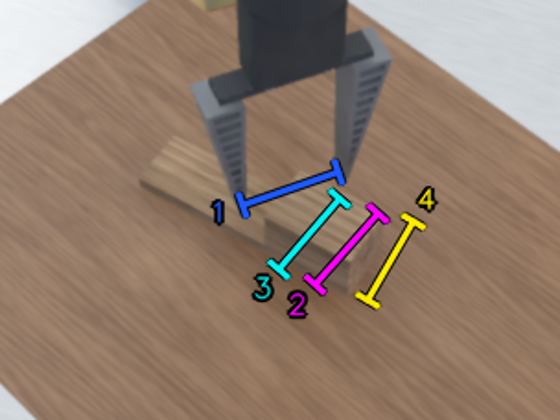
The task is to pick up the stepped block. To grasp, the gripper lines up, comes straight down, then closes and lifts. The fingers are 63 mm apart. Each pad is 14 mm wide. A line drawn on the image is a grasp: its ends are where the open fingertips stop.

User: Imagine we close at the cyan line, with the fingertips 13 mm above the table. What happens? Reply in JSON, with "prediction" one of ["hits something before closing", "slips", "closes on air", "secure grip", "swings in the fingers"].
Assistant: {"prediction": "secure grip"}
